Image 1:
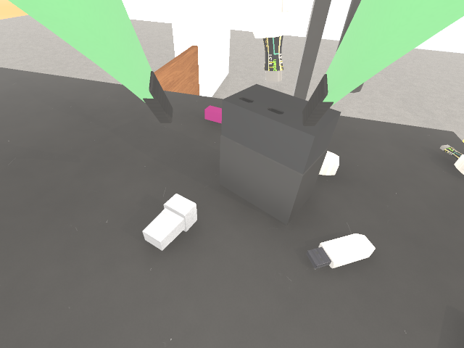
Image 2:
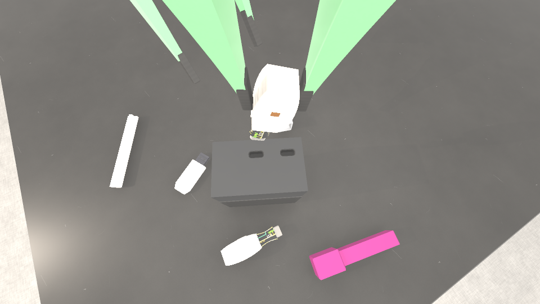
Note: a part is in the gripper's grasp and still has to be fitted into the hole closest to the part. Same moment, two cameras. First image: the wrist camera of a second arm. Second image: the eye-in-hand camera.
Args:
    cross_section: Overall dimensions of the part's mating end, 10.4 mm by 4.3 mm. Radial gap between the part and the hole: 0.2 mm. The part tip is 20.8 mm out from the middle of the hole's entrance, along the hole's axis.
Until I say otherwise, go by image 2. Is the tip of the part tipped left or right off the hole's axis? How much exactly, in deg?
left, 13 degrees
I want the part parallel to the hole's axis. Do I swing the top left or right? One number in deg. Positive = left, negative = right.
13
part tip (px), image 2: (257, 137)
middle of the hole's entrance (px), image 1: (275, 110)
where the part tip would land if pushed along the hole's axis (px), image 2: (258, 148)
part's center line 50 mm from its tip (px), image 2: (276, 94)
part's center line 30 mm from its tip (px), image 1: (272, 23)
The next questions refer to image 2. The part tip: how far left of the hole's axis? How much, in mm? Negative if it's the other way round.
-2.6
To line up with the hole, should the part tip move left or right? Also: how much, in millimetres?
left, 2.6 mm
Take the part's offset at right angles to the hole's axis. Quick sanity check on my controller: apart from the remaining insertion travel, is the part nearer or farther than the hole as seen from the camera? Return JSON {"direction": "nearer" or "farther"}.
{"direction": "farther"}
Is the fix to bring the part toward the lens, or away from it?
Toward the lens, 4.7 mm.
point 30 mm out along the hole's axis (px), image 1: (283, 63)
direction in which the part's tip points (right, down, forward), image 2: [-0.23, 0.33, 0.91]
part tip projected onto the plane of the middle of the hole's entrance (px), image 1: (268, 111)
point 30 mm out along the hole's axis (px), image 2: (253, 139)
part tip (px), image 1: (273, 80)
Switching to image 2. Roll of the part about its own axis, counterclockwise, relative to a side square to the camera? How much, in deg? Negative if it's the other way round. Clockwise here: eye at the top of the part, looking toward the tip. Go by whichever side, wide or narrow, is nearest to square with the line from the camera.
21
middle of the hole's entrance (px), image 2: (256, 154)
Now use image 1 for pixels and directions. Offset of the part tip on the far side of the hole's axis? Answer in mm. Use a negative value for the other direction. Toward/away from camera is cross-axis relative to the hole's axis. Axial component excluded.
-3.4
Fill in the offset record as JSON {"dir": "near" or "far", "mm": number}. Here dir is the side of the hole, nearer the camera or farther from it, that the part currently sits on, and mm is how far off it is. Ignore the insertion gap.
{"dir": "near", "mm": 3.4}
